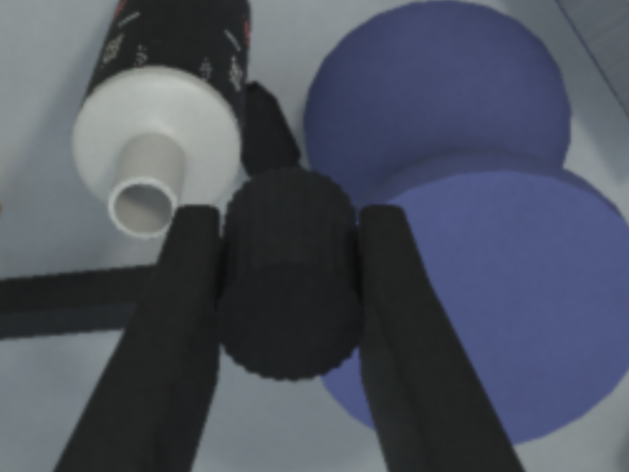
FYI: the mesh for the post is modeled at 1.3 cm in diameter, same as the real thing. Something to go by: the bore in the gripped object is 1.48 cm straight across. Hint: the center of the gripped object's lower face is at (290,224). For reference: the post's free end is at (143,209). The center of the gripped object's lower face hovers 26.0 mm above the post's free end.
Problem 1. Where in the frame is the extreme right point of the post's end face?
(179,213)
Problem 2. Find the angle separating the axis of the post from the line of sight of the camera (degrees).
32°
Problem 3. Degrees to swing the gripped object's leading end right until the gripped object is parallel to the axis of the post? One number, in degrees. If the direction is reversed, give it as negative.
0
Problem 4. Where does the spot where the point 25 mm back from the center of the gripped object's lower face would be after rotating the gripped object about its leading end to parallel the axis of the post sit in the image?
(290,323)
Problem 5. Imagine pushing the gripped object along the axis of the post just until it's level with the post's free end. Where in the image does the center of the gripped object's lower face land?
(290,144)
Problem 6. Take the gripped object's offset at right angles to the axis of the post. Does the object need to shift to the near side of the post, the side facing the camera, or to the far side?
far
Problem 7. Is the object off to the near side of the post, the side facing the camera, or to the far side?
near
